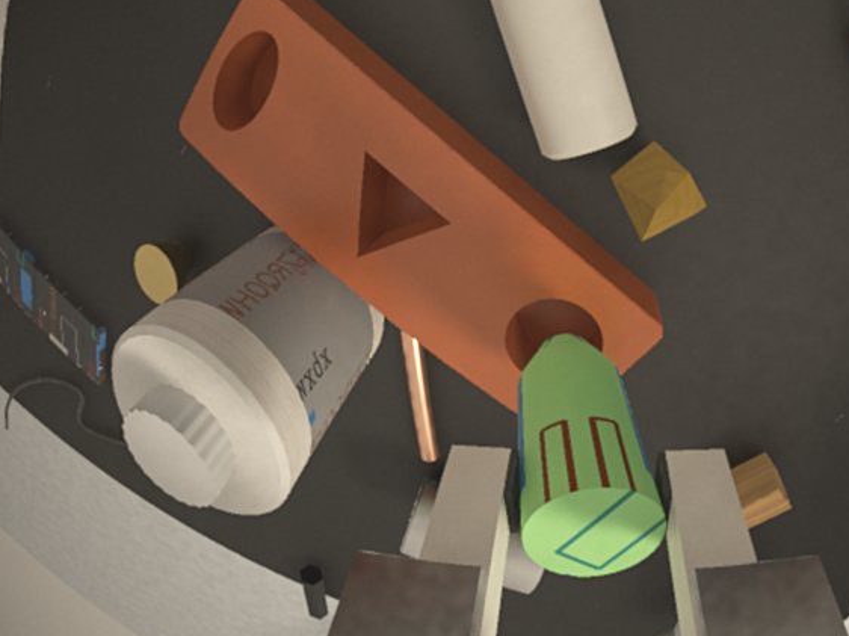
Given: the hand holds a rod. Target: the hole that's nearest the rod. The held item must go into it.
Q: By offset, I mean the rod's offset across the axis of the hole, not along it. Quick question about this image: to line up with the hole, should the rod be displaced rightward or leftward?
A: It should be displaced leftward.
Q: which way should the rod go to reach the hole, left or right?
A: left
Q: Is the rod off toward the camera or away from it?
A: away
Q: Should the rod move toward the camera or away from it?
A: toward
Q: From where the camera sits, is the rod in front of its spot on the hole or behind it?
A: behind
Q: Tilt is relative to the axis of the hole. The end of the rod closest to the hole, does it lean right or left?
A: It leans left.
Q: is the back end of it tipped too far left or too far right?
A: right
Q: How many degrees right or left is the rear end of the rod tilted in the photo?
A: 7.4° right.
